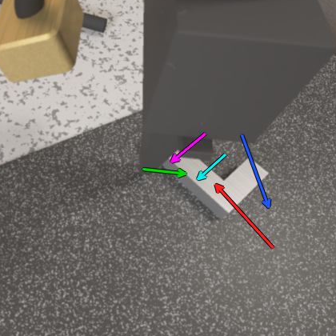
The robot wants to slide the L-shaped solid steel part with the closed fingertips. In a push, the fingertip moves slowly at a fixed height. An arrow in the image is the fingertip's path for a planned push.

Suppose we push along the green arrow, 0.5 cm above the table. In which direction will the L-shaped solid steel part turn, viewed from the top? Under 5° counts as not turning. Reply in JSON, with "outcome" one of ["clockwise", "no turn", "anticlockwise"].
{"outcome": "clockwise"}
